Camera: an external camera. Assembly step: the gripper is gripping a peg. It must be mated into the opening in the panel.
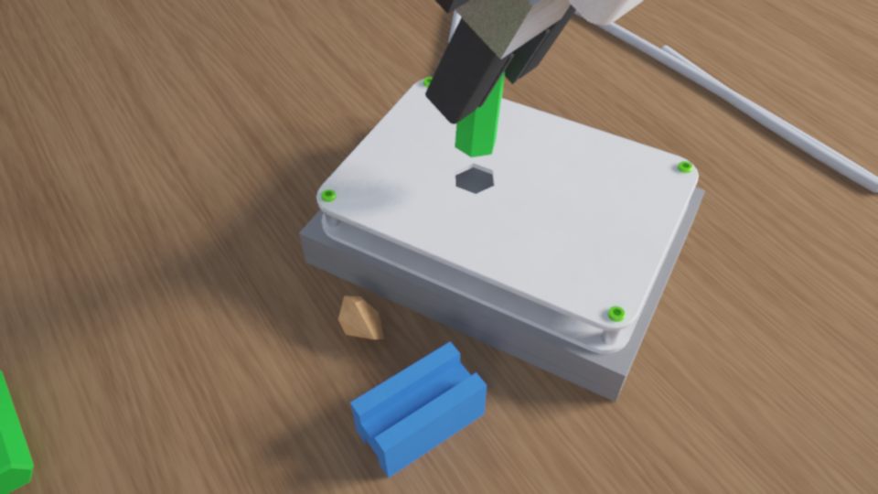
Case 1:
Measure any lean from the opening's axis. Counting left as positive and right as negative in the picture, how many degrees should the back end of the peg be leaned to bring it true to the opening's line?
3.0°

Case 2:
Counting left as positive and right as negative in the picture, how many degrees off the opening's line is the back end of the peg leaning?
-3.0°

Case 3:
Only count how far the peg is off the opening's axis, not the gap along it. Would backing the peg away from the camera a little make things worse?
No

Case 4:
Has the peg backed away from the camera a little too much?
No

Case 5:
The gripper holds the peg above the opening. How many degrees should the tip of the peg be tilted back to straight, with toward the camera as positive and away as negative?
-4.1°

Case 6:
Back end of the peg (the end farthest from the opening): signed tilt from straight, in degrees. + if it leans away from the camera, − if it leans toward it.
4.1°

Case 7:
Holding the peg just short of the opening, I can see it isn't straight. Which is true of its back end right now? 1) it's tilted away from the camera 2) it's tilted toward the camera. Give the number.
1

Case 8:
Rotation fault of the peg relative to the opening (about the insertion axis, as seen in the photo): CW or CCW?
CW

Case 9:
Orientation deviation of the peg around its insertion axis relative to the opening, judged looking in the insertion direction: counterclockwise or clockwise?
clockwise
